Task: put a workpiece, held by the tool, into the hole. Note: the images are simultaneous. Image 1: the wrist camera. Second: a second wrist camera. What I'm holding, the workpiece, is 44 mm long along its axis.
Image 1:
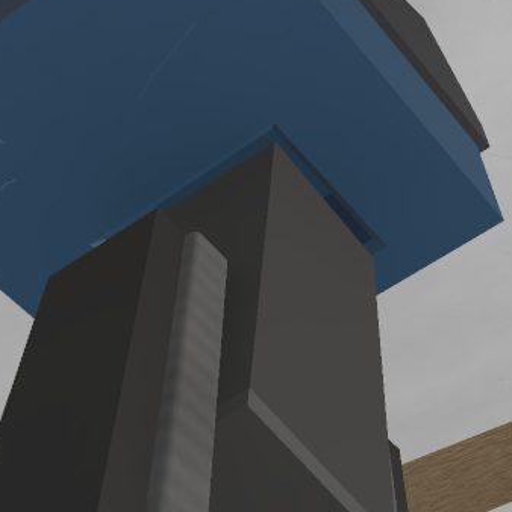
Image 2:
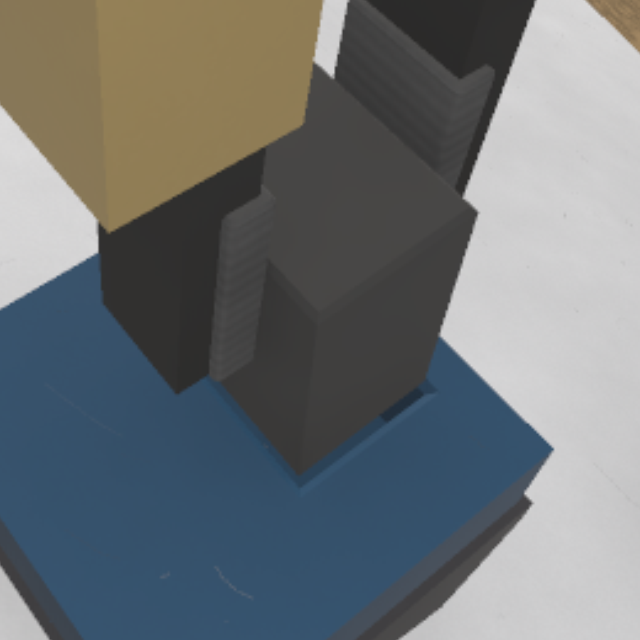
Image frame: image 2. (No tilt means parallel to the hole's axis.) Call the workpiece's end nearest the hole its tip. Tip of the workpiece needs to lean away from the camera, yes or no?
No

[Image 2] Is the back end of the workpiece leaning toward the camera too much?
Yes

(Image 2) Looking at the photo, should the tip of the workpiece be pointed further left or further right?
It should be pointed further left.

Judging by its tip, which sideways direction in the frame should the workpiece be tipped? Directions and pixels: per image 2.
Left
